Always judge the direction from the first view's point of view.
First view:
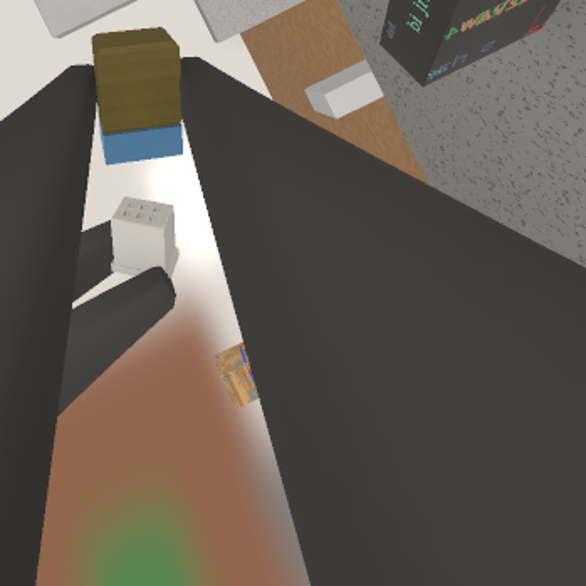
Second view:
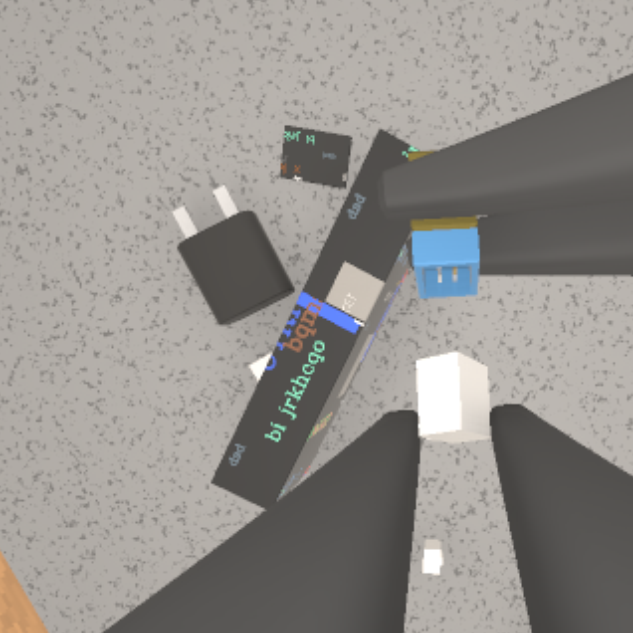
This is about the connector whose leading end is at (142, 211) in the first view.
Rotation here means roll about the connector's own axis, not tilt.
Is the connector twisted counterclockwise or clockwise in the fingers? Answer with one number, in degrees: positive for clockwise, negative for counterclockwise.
+28
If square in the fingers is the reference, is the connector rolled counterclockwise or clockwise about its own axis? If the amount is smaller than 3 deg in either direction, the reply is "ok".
Clockwise
